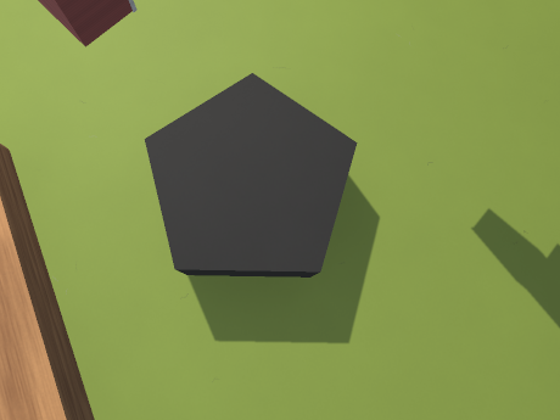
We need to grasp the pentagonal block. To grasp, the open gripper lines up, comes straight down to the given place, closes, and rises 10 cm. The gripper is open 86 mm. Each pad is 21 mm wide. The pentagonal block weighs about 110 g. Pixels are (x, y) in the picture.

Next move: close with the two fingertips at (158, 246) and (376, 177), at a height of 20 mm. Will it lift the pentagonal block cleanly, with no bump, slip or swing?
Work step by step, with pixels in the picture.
Way in: clear.
The fingers overlap it by 10 mm from their tips.
Width at the pads: 72 mm
Once gripped, the pads press on it about 20° from head-on.
Weight: about 110 g
Center of mass: (250, 184), 13 mm horizontally from the middle of where it's gripped
The pads can hold that.
Answer: Yes.
